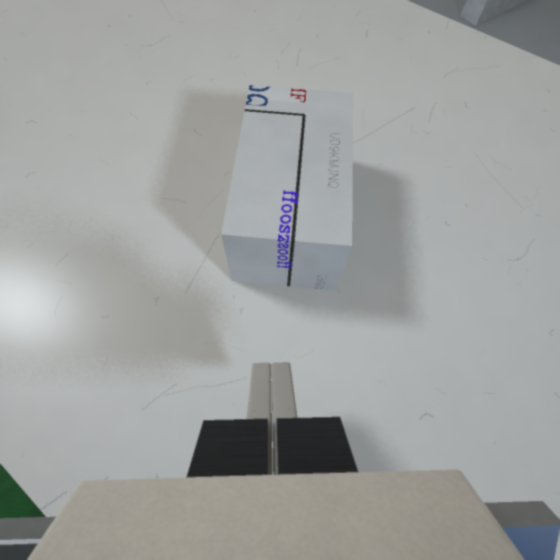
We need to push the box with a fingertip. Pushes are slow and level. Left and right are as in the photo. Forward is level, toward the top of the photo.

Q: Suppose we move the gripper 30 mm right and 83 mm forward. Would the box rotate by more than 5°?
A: Yes.

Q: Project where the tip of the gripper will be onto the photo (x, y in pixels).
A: (335, 210)

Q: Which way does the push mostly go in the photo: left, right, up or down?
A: up

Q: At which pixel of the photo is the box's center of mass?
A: (292, 187)

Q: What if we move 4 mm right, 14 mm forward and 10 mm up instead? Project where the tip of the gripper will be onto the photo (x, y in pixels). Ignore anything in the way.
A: (282, 345)

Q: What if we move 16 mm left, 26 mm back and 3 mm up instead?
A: (222, 467)
